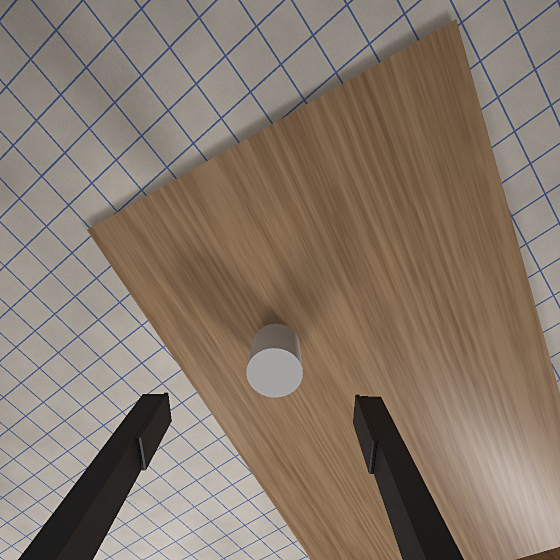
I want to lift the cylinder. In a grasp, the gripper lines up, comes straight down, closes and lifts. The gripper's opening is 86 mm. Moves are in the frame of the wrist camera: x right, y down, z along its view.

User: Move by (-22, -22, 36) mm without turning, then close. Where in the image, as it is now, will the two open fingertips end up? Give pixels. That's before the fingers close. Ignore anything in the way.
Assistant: (159, 341) and (301, 343)

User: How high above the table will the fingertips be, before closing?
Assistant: 19 mm

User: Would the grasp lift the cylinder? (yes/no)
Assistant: no
